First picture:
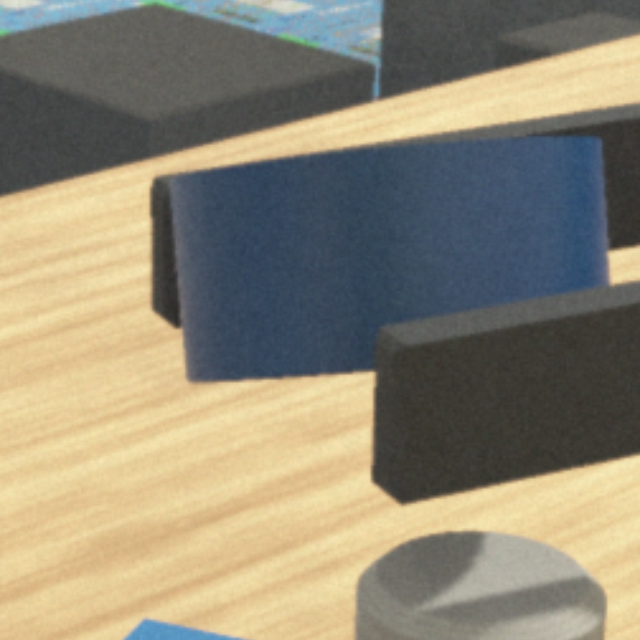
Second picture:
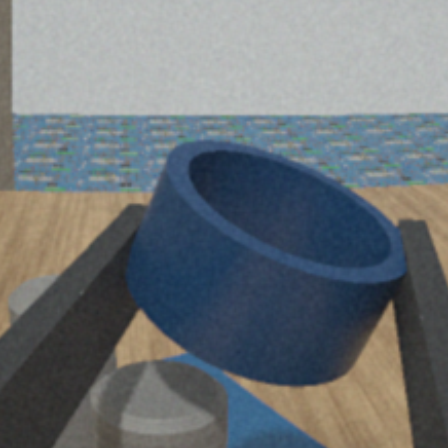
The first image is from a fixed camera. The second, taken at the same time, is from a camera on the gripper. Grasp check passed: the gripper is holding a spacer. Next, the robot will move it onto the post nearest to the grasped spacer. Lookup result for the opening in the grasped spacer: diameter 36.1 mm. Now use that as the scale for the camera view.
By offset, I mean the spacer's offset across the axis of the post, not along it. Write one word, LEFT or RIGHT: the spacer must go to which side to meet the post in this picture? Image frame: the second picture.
LEFT

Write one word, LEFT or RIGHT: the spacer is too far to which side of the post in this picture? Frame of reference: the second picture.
RIGHT

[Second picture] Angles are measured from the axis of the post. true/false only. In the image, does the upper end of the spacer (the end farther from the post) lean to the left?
false

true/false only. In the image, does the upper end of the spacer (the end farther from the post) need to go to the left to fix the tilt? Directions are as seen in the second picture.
true

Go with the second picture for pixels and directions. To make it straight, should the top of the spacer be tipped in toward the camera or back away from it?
It should be tipped 8 degrees back away from the camera.

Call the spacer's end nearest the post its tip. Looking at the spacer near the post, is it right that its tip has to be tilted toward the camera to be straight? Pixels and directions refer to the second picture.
Yes
